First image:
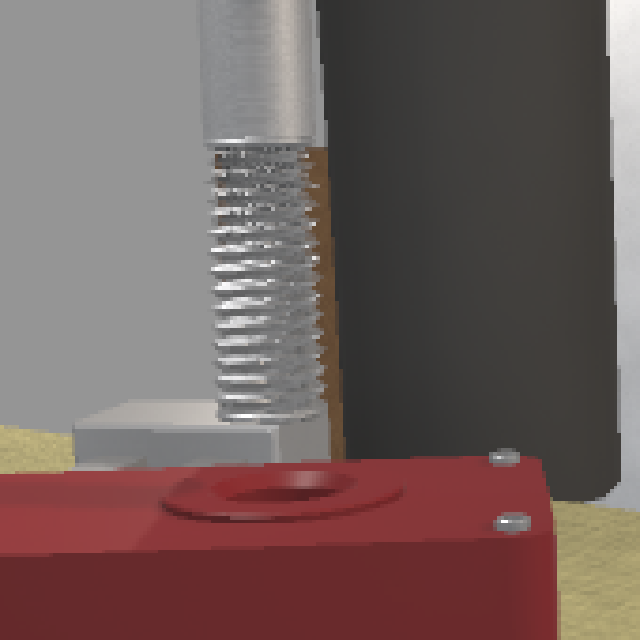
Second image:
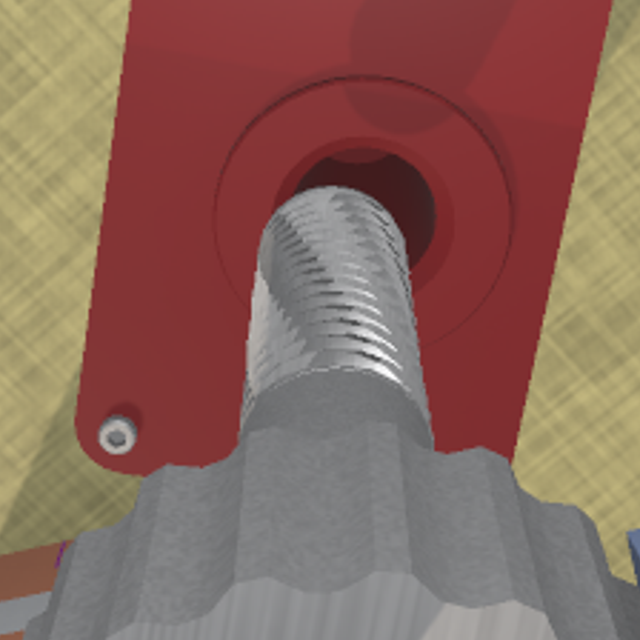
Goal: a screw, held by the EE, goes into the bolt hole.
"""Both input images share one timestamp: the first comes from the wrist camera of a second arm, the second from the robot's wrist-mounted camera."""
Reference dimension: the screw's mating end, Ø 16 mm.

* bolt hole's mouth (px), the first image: [282, 486]
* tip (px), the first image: [270, 415]
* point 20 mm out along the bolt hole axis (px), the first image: [274, 348]
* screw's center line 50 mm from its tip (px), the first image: [256, 54]
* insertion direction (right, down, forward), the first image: [0.05, 0.99, 0.15]
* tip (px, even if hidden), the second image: [331, 251]
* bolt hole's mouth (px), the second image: [363, 224]
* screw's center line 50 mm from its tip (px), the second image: [337, 549]
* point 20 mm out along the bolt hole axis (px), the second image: [367, 299]
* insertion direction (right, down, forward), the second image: [0.00, -0.22, 0.98]
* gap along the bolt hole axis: 10.9 mm
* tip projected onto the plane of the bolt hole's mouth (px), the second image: [331, 213]
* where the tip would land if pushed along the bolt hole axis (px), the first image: [275, 491]

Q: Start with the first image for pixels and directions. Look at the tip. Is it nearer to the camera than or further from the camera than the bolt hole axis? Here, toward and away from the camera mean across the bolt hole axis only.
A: nearer

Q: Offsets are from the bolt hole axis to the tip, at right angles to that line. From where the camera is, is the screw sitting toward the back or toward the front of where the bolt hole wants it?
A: front

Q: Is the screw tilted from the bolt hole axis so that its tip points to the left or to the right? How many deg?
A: left, 1°

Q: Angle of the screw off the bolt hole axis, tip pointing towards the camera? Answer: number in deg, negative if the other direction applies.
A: 1

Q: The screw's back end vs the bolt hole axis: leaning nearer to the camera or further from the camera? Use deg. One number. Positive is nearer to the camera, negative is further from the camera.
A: -1
